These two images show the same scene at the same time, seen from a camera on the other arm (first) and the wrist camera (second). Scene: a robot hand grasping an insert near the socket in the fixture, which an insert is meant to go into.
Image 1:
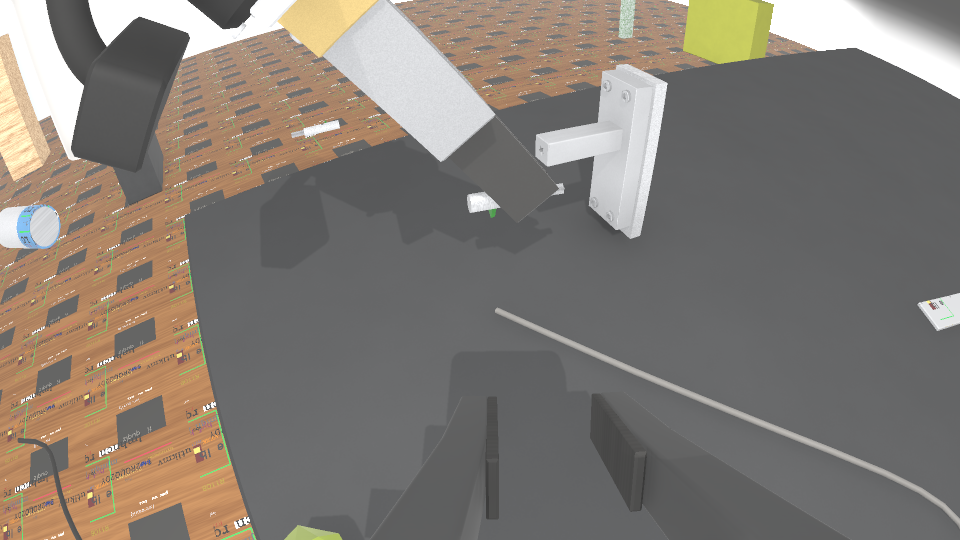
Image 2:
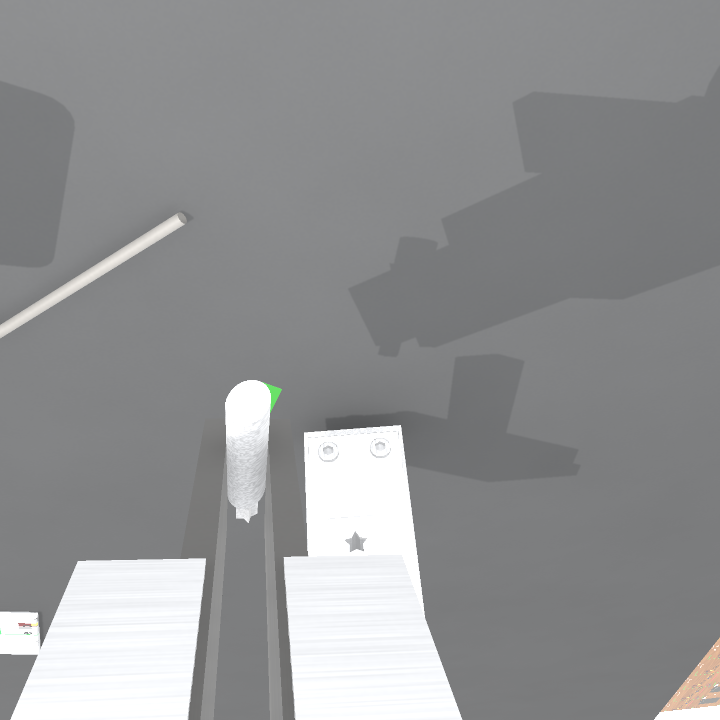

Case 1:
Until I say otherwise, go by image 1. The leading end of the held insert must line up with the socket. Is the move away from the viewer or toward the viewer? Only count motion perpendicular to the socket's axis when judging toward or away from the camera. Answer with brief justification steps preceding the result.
Image 1: tip at (562, 188), socket at (541, 150)
Image 2: tip at (246, 513), socket at (356, 542)
Let g be the gap along the axis, d the offset away from image 1's camera, and s the offset downward in image 1
s ≈ 17.4 mm
In image 1 it looks -5.1 mm out along the axis: 0.89 g + 0.46 d - 0.02 s = -5.1
In image 2 it looks -21.0 mm across the axis (right is positive): 0.83 d - 0.55 s = -21.0
Solving: g = 1.8 mm, d = -13.8 mm
Answer: away
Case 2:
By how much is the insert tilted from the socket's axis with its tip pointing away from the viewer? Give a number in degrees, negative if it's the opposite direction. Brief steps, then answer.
Tip at (562, 188)
30 mm back along its center line: (491, 199)
If it were straight, that would be at (496, 206)
The difference has a component of 3.6 px away from the viewer
At about 0.92 px/mm, that's 3.6 / 0.92 = 3.9 mm
Its rear end leans asin(3.9 / 30) = 7° that way, so its tip points toward the viewer
Answer: -7
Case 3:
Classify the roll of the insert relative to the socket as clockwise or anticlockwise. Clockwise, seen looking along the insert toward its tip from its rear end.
clockwise
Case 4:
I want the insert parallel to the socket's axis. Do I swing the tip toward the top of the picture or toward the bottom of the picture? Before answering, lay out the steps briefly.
Tip at (562, 188)
30 mm back along its center line: (491, 199)
If it were straight, that would be at (496, 206)
The difference has a component of 6.7 px toward the top of the picture
At about 2.59 px/mm, that's 6.7 / 2.59 = 2.6 mm
Its rear end leans asin(2.6 / 30) = 5° that way, so its tip points toward the bottom of the picture
Answer: up
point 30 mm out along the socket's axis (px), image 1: (477, 165)
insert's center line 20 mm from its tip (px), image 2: (247, 462)
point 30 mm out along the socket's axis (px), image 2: (350, 467)
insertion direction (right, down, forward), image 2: [0.03, 0.60, 0.80]
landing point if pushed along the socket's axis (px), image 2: (247, 517)
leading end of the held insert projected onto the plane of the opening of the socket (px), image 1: (566, 187)
